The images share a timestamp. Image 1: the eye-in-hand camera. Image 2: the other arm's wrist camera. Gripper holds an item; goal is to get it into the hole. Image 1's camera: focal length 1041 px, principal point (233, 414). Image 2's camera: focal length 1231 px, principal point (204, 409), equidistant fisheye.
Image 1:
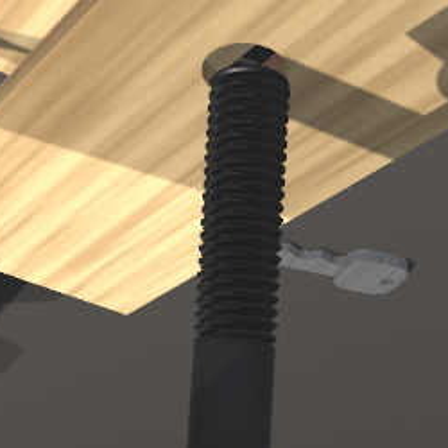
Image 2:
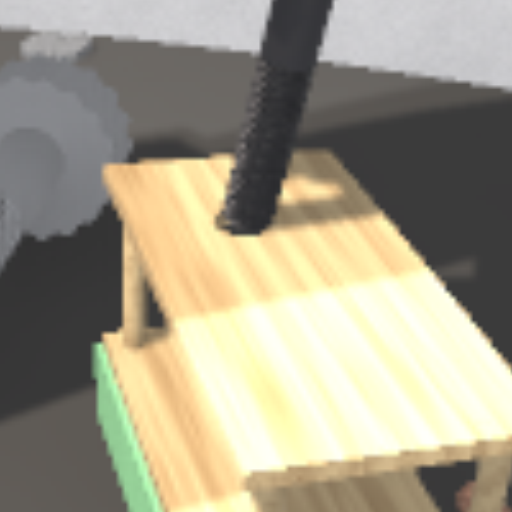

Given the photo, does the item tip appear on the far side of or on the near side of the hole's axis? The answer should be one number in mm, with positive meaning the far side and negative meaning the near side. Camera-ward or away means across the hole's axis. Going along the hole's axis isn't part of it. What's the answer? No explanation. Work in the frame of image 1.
0.5
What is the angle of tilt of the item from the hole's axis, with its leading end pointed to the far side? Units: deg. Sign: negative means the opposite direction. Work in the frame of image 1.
-11
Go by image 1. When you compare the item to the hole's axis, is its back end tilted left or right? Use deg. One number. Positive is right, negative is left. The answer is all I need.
-1
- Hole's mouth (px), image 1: (245, 72)
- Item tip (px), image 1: (250, 82)
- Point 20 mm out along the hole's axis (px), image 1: (238, 216)
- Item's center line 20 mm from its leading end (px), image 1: (240, 240)
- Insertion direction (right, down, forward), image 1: [0.04, -0.94, 0.33]
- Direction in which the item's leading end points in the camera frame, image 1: [0.06, -0.99, 0.14]
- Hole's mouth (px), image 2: (242, 222)
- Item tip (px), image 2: (247, 216)
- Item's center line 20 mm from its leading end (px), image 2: (271, 122)
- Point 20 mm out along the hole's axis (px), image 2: (249, 120)
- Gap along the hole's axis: 1.0 mm
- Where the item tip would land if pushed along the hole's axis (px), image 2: (247, 222)
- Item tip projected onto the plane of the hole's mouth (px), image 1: (250, 74)
